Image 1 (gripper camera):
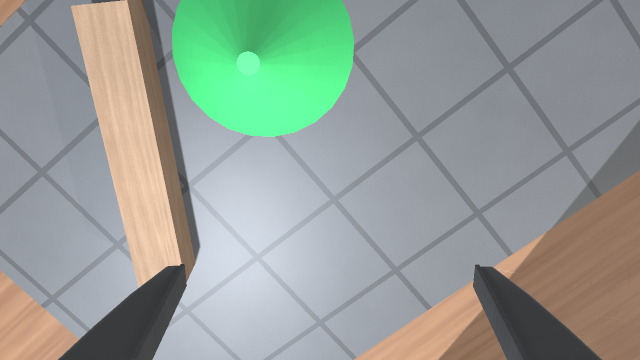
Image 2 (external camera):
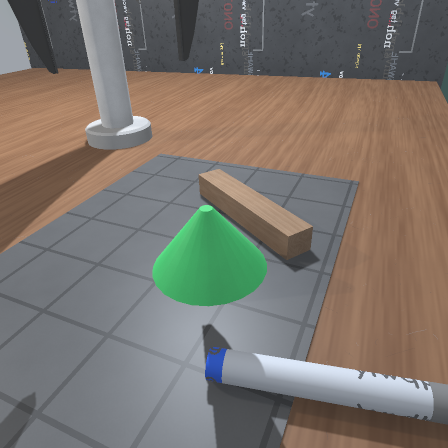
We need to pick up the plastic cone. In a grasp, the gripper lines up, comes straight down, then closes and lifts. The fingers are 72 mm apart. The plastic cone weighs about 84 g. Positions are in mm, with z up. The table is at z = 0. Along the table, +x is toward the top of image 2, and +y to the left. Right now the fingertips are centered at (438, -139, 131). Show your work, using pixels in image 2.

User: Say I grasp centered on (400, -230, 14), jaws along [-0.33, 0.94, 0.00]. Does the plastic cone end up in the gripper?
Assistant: Open fingertips: (226, 273) and (324, 249)
Their height above the table: 14 mm
Way in: a finger hits the plastic cone at (223, 265).
Answer: No.
